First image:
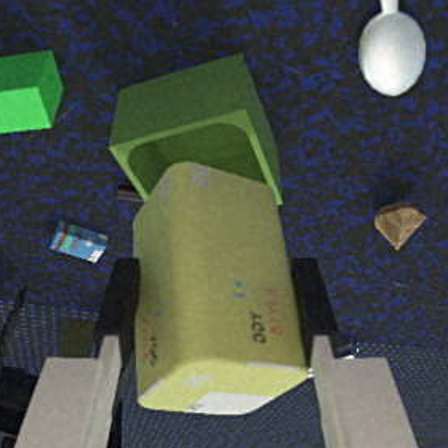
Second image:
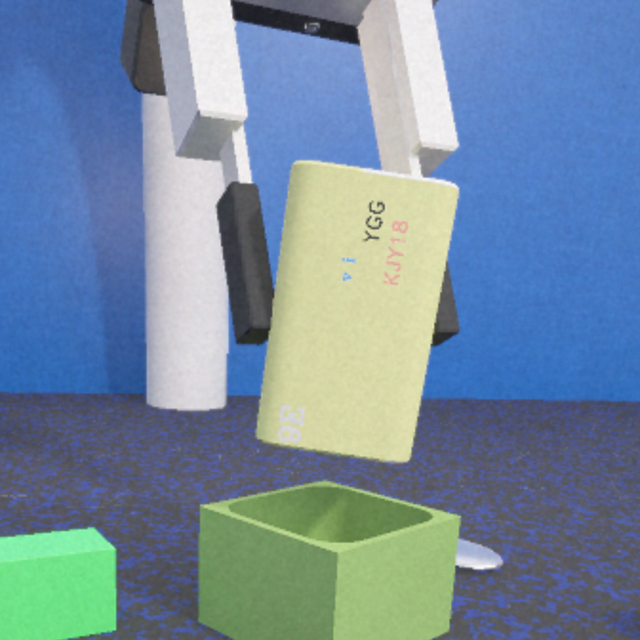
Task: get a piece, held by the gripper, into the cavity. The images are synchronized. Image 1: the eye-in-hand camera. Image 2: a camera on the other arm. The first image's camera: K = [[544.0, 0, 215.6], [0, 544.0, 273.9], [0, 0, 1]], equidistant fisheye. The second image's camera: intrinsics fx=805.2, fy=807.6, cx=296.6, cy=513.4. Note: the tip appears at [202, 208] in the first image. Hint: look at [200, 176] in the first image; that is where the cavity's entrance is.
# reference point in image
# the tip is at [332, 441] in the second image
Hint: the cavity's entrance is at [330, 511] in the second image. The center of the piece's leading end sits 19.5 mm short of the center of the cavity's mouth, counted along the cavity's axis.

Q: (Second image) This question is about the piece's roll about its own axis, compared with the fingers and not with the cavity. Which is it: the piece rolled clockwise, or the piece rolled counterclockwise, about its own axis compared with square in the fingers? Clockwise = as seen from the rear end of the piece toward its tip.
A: Clockwise
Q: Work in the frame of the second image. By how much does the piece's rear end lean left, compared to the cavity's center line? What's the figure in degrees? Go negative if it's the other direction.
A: -6
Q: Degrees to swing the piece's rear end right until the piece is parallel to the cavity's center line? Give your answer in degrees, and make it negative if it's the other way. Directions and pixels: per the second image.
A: -6
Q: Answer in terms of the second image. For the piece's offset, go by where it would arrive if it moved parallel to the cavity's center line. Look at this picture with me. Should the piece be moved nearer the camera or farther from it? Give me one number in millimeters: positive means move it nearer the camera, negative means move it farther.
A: +3.8 mm
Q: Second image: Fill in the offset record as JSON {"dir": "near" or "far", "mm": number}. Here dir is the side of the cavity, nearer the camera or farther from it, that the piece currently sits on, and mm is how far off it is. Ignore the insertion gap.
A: {"dir": "far", "mm": 3.8}
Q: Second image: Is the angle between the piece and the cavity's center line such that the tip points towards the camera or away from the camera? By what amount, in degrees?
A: 1 deg towards
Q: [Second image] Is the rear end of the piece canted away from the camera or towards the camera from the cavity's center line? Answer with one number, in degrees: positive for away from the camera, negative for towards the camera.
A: 1
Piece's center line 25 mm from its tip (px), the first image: [208, 266]
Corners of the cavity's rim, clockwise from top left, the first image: [117, 150], [240, 116], [274, 201], [167, 225]
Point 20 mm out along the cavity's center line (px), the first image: [199, 215]
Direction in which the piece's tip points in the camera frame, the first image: [-0.10, -0.85, 0.52]
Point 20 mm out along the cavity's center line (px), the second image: [334, 442]
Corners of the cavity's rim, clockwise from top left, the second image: [213, 506], [325, 483], [447, 515], [337, 548]
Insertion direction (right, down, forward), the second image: [-0.04, 0.96, 0.27]
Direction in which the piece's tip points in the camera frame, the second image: [-0.14, 0.96, 0.26]
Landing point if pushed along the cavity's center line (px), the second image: [328, 507]
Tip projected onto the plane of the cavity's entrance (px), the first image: [203, 169]
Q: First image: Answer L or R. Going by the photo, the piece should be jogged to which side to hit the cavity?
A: L
